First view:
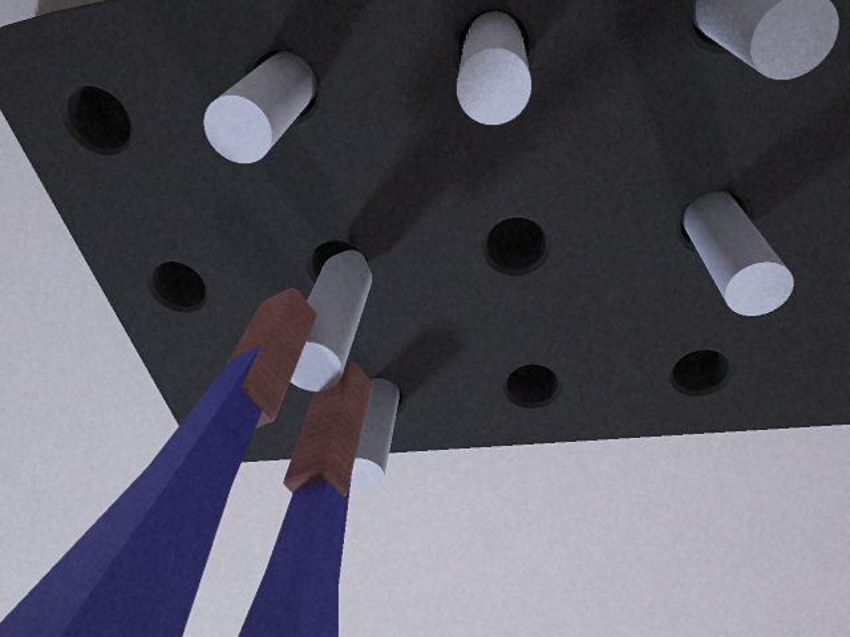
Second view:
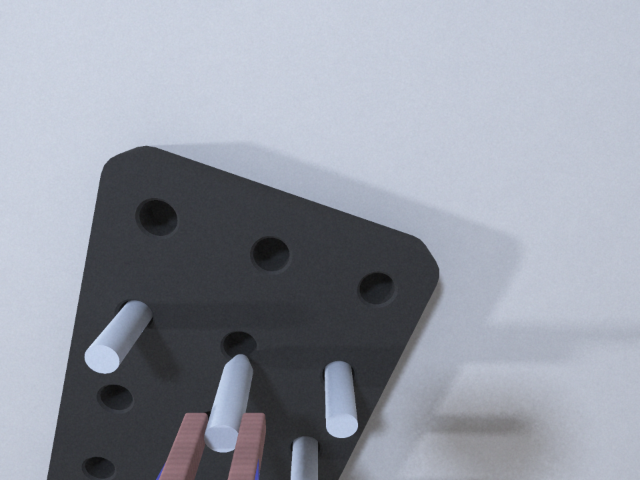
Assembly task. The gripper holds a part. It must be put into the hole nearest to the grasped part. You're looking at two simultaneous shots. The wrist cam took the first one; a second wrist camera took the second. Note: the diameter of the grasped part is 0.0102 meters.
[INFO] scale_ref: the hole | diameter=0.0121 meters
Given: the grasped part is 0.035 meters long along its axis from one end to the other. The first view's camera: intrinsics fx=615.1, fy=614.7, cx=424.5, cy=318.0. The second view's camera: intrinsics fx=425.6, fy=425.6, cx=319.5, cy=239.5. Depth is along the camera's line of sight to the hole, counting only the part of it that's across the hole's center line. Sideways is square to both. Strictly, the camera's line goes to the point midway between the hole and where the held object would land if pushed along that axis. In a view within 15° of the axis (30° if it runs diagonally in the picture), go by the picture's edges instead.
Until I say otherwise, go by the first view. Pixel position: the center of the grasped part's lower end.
[352, 261]
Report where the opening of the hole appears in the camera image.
[338, 267]
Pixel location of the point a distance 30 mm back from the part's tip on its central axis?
[319, 347]
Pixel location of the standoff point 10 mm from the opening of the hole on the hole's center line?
[327, 293]
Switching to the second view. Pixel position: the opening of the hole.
[239, 347]
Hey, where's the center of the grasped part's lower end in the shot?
[241, 360]
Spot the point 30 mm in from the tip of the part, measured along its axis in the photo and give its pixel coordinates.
[225, 424]
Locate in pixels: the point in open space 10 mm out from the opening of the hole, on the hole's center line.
[234, 365]
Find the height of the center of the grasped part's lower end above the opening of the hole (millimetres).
2 mm
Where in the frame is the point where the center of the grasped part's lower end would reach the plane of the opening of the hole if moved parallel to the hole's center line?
[241, 357]
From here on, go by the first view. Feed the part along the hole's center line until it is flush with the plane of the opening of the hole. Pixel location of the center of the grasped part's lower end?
[354, 257]
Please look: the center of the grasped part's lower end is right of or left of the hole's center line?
Right
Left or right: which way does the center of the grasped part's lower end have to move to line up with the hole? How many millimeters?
Left, 2 mm
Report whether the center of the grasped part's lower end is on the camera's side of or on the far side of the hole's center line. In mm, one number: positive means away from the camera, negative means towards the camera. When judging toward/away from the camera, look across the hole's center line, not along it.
-4
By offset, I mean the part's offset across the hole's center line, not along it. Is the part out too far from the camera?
No
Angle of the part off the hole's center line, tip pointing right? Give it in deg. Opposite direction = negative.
1
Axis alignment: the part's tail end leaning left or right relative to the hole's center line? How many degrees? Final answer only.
Left, 1 degree
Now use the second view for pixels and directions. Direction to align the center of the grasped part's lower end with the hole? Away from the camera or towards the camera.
Towards
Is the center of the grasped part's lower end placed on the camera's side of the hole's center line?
No
